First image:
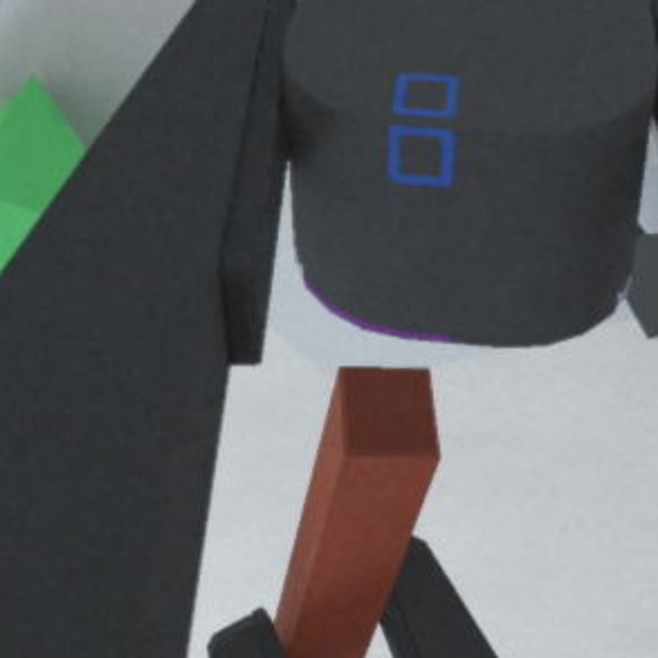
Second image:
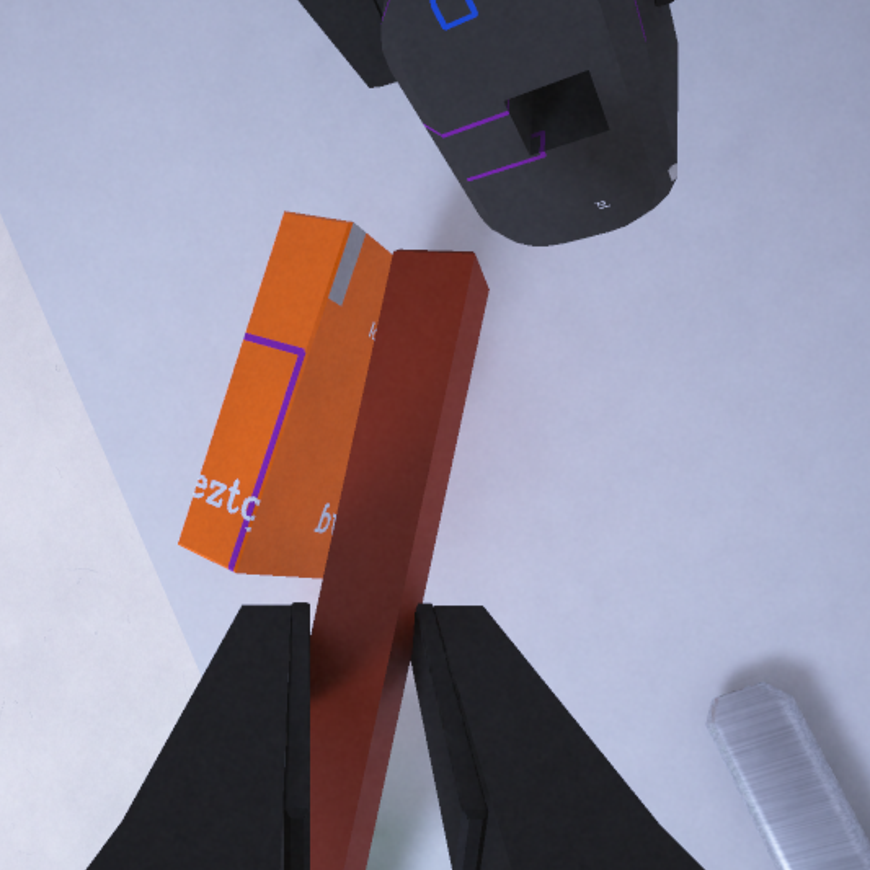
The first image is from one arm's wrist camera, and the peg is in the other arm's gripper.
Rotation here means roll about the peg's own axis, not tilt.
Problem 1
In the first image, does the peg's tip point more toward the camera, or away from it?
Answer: Toward

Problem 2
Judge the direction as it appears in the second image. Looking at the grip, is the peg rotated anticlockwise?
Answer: Yes
